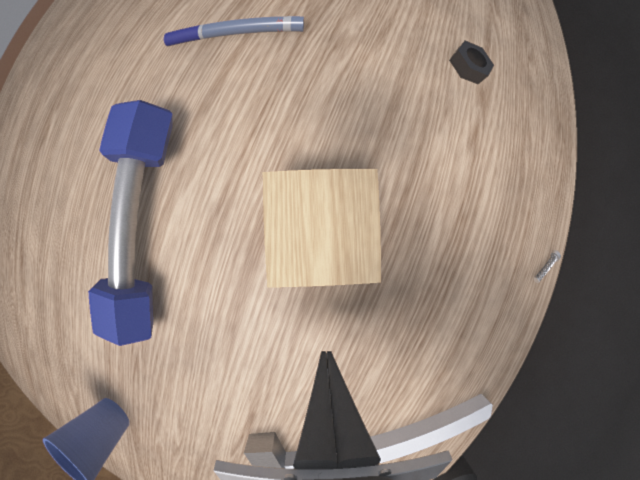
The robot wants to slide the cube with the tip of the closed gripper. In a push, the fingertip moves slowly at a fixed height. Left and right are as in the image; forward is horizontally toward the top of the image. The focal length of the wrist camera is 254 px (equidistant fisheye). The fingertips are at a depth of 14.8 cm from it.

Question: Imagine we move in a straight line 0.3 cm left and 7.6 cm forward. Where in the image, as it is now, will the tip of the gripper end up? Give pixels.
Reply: (321, 234)

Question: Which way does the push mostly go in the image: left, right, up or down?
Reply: up

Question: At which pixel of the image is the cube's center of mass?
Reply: (320, 227)

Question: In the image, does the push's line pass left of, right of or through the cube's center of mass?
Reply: Through it

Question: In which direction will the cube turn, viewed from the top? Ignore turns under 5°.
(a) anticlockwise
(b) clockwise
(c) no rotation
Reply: c

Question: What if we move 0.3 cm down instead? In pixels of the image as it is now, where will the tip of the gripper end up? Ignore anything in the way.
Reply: (325, 353)

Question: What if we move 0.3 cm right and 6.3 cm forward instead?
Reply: (330, 255)

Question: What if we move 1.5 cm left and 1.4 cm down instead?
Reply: (302, 346)

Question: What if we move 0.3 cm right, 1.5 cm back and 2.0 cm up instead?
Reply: (332, 391)

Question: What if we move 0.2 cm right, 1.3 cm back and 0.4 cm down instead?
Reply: (328, 369)

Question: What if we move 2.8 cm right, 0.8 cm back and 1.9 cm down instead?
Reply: (363, 351)
